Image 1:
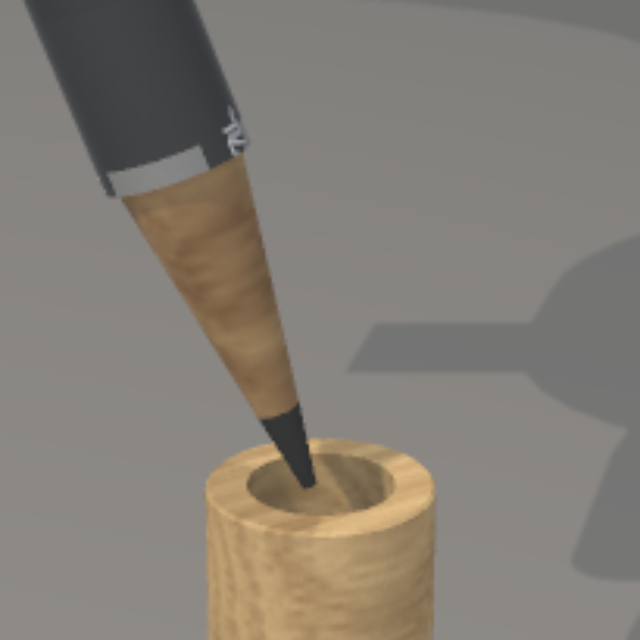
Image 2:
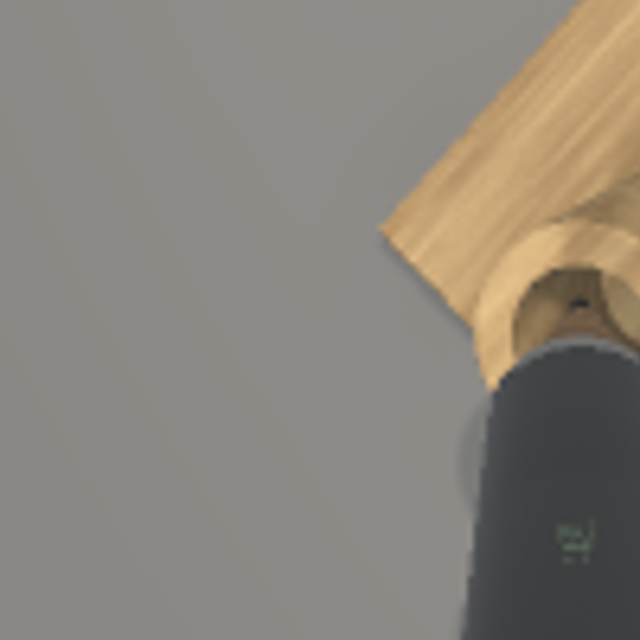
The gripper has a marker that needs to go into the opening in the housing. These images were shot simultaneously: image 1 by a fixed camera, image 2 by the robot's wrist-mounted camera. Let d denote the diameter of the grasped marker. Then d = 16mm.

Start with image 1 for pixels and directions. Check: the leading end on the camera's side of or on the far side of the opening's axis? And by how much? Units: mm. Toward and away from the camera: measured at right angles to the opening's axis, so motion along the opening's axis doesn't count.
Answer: Camera's side, 4.3 mm
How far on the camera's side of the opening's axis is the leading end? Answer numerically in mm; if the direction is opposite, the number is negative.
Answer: +4.3
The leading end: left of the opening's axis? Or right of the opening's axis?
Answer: Left
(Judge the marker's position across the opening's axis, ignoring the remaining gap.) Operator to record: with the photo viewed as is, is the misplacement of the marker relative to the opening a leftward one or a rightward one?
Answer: Leftward
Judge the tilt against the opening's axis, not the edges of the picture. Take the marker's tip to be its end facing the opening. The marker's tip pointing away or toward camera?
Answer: toward
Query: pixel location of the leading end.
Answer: (309, 485)
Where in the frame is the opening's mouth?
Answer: (321, 483)
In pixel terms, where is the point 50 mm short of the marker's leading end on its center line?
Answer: (133, 57)
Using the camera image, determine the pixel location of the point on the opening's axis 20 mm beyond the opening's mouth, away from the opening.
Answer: (321, 317)
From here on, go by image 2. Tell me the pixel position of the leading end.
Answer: (580, 305)
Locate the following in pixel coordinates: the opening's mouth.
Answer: (584, 343)
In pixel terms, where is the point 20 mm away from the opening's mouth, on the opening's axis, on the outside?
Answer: (507, 397)
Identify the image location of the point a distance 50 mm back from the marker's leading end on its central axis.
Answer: (581, 475)
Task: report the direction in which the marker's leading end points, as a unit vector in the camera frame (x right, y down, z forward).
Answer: [0.00, -0.22, 0.97]
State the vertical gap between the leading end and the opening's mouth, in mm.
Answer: 1.8 mm
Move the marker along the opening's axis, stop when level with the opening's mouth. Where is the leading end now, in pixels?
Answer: (586, 301)
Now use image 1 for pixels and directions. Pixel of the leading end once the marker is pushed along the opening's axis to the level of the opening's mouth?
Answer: (309, 500)
